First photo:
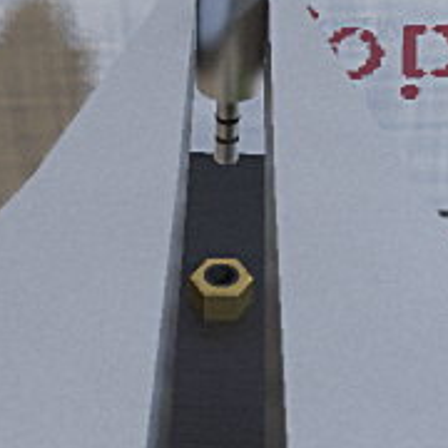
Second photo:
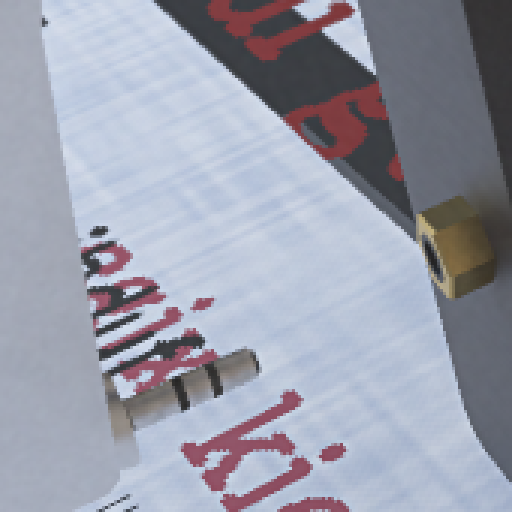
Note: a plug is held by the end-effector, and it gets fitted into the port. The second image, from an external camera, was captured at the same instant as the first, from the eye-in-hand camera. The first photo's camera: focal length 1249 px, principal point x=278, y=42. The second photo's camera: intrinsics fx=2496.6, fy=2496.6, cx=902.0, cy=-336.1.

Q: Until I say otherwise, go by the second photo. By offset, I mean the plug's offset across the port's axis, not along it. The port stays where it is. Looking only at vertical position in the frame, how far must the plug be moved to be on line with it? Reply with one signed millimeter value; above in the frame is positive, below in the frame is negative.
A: +2.2 mm
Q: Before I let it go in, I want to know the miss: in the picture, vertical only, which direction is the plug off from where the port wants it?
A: Down
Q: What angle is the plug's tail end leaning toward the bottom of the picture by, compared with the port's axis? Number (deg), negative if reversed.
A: -1
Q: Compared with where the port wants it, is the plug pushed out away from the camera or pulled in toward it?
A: Pushed out
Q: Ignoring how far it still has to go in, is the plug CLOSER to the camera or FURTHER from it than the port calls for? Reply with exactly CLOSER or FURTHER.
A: FURTHER
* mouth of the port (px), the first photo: x=221, y=275
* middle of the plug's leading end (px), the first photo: x=225, y=160
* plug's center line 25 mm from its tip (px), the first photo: x=231, y=18
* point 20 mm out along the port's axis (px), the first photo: x=225, y=172
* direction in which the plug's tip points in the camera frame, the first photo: [-0.06, 0.85, 0.53]
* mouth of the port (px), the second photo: x=432, y=258
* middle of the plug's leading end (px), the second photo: x=256, y=361
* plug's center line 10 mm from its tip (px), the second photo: x=161, y=401
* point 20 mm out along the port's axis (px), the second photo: x=253, y=338
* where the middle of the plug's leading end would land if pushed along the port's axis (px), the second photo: x=437, y=278
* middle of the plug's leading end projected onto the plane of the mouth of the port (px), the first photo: x=222, y=264
